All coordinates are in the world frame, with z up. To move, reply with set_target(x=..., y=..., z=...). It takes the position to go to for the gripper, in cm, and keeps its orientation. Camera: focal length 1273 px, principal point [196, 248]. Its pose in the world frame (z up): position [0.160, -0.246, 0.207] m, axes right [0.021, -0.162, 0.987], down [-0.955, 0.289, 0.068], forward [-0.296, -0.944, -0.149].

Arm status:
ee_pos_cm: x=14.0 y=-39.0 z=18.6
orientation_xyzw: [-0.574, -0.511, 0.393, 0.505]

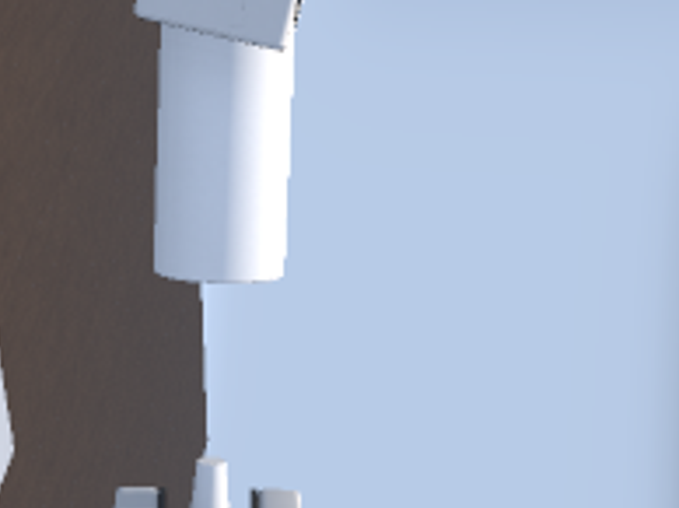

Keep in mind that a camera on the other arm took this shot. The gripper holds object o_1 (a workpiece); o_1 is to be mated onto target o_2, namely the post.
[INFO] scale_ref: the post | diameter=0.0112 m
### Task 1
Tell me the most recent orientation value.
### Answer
[-0.574, -0.511, 0.393, 0.505]
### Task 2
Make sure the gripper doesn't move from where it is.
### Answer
set_target(x=14.0, y=-39.0, z=18.6)
